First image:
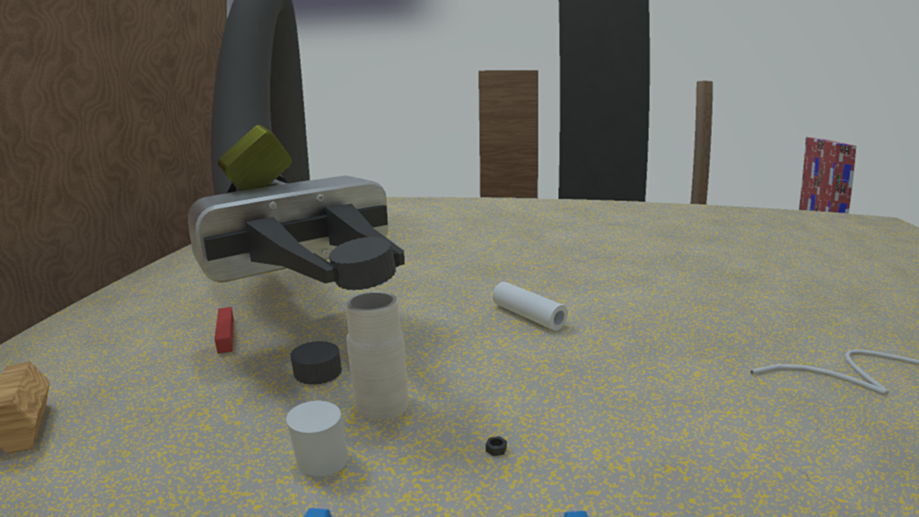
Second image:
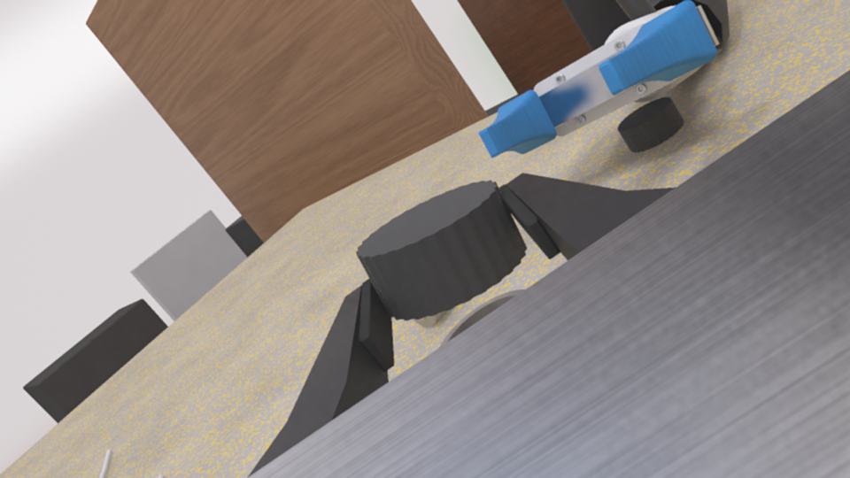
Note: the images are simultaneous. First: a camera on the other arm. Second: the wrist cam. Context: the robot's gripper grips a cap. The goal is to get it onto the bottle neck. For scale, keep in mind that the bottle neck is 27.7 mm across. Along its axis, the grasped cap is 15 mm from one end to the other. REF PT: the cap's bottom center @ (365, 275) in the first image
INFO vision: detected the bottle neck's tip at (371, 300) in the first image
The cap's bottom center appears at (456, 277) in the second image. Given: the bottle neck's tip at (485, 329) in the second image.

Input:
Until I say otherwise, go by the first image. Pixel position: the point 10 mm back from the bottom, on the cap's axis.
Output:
(361, 257)

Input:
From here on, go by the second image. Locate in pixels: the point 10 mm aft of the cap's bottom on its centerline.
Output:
(435, 236)

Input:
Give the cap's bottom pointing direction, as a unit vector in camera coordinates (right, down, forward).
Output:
[0.44, 0.86, 0.24]

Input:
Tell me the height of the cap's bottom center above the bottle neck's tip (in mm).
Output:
14.0 mm

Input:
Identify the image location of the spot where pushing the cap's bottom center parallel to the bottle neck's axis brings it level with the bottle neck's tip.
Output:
(492, 327)

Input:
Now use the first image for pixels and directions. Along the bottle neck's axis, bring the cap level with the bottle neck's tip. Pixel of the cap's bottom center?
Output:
(367, 300)

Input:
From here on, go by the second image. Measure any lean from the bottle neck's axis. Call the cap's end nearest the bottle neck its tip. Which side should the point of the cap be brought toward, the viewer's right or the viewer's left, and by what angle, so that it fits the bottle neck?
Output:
The viewer's right, 9°

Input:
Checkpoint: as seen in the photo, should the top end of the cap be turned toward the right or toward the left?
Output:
left

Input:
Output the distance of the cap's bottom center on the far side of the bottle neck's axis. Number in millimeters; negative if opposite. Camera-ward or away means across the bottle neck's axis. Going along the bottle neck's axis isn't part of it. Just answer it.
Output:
-1.3

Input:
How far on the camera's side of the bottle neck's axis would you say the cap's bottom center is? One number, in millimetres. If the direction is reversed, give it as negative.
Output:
1.3

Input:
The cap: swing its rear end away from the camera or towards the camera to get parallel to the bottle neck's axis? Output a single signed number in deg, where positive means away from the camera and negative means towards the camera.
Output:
-1

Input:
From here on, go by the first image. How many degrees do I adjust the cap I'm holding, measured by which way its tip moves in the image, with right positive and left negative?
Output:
-7°

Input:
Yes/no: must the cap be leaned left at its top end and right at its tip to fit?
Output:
no
